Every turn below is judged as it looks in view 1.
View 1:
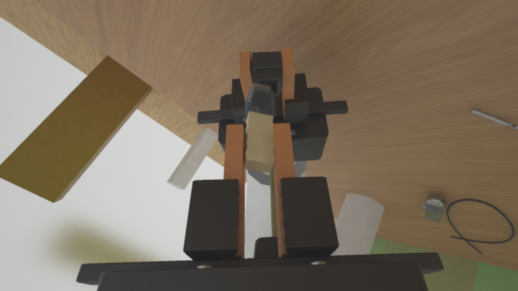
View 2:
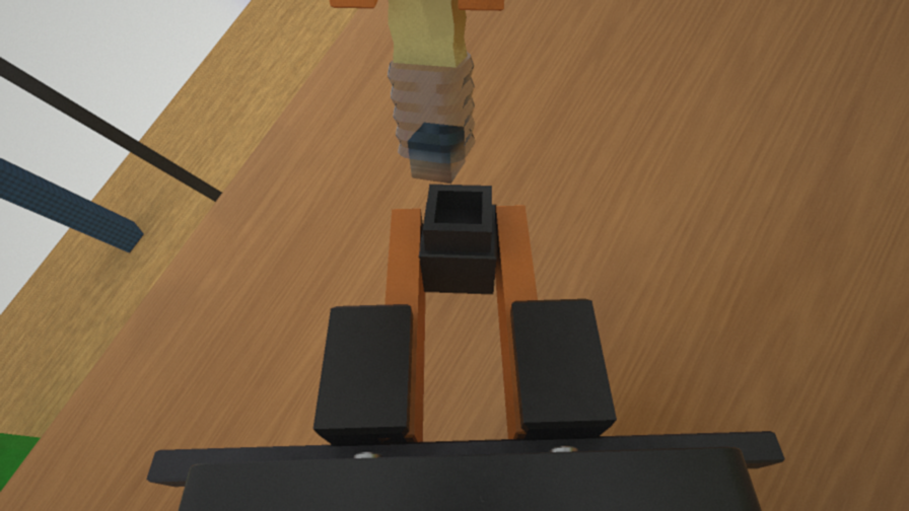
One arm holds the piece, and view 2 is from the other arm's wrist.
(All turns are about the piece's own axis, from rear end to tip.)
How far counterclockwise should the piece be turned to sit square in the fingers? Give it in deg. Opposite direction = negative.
14.9
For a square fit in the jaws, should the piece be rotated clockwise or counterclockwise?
Counterclockwise
